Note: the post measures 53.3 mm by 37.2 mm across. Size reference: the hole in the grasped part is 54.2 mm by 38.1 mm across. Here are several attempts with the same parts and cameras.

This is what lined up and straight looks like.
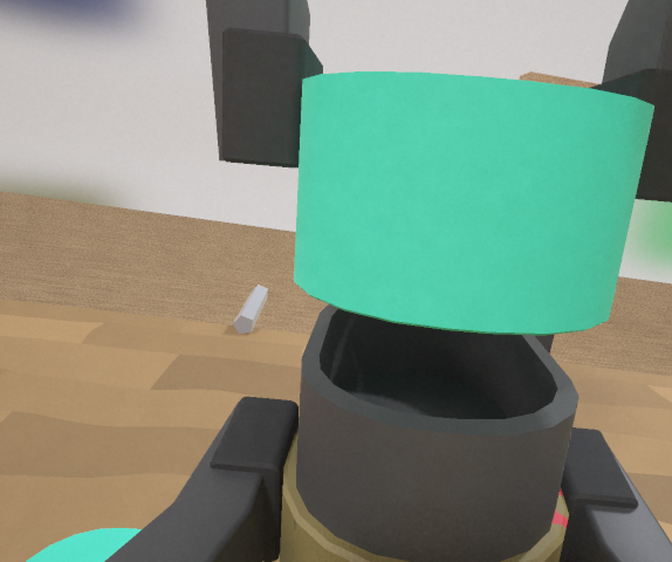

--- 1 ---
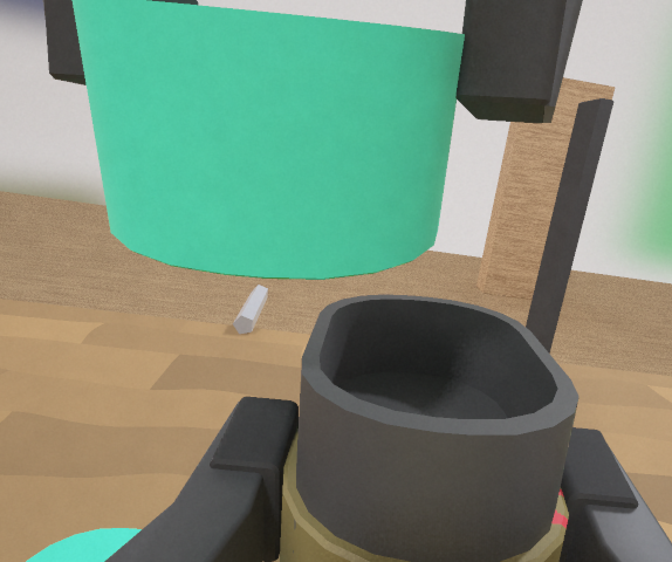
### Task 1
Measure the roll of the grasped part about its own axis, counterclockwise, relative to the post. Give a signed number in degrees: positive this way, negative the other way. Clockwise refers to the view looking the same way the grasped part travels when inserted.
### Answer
0
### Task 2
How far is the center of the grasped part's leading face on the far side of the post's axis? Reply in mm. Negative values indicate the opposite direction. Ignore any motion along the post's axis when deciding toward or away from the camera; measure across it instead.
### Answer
1.4
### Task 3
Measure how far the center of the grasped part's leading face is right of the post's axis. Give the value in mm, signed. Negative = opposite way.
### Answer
-22.0
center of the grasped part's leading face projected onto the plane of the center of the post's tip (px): [291, 328]
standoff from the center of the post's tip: 20.6 mm
